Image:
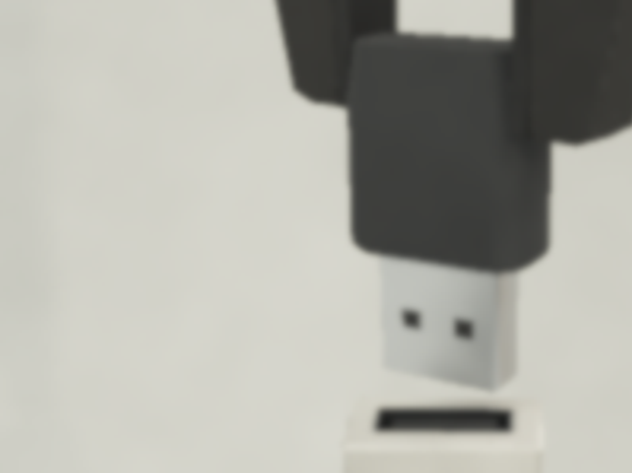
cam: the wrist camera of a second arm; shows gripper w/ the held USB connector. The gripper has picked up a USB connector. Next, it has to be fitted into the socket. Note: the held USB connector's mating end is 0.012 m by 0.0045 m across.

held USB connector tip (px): (449, 373)
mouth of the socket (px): (444, 420)
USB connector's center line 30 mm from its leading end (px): (448, 49)
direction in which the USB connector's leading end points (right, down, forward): [-0.01, 0.89, 0.46]
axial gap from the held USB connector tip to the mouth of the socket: 2.8 mm
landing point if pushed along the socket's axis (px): (449, 400)
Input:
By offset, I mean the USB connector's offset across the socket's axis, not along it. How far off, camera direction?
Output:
4.2 mm too far from the camera.
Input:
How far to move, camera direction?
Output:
4.2 mm toward the camera.
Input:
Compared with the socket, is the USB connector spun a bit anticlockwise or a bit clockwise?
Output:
clockwise
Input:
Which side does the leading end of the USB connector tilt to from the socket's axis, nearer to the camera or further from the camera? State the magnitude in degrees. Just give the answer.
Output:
0°
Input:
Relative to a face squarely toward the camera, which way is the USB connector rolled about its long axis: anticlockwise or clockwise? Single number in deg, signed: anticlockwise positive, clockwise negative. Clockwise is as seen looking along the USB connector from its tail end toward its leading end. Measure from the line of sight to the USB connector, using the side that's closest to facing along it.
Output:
-28
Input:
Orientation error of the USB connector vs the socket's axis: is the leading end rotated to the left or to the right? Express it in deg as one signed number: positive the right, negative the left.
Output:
0
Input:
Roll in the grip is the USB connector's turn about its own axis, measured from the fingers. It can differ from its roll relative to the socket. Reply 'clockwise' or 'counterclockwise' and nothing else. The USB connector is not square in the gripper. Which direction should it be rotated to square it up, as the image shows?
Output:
clockwise
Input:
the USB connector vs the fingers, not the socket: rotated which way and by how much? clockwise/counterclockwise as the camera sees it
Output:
counterclockwise, 13°
